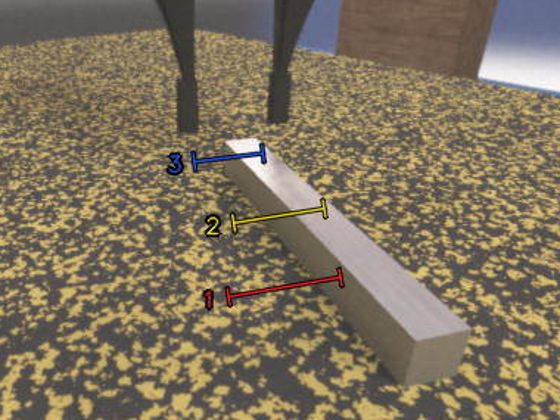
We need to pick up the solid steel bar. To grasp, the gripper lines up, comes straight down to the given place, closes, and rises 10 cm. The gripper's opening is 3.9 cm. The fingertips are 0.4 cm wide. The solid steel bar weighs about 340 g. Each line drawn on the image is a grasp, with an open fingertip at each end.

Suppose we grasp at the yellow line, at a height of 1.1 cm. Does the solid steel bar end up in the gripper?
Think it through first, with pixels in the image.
Open fingertips: (233, 222) and (324, 208)
Way in: clear.
The fingers overlap it by 0.6 cm from their tips.
Width at the pads: 1.5 cm
Once gripped, the pads press on it head-on.
Weight: about 340 g
Center of mass: (305, 223), 0.5 cm horizontally from the middle of where it's gripped
The pads can hold that.
Answer: Yes
